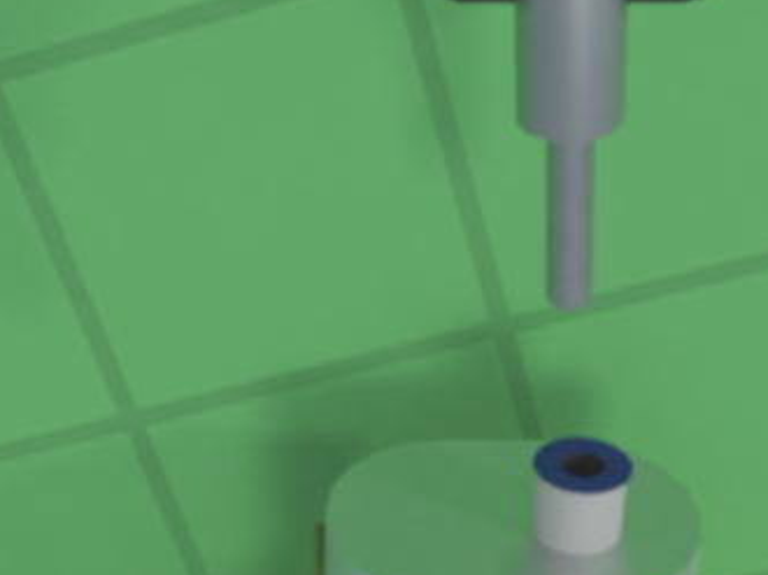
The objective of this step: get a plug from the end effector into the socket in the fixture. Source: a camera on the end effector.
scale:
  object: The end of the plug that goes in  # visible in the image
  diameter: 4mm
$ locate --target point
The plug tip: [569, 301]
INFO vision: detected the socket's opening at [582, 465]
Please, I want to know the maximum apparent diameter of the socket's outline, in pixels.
46

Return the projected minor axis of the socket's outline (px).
26

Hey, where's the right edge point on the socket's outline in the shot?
[605, 467]

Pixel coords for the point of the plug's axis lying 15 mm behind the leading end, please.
[569, 149]

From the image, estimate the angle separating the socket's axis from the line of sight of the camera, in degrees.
55.6

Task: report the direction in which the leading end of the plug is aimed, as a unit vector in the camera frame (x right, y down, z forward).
[0.08, 0.79, 0.61]

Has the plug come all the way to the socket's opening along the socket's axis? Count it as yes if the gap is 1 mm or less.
no

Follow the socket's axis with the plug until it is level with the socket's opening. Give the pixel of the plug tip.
[552, 496]

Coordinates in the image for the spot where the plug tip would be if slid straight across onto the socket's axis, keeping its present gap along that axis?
[601, 273]

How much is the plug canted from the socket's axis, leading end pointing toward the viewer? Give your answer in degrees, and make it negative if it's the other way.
-5.2

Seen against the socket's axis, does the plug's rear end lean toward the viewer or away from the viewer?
toward

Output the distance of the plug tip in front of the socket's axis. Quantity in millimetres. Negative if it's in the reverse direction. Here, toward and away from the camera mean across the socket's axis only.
5.6

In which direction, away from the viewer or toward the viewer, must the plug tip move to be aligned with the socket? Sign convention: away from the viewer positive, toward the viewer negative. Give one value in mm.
5.6

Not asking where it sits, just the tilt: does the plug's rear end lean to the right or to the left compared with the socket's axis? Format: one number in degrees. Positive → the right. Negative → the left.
-3.7
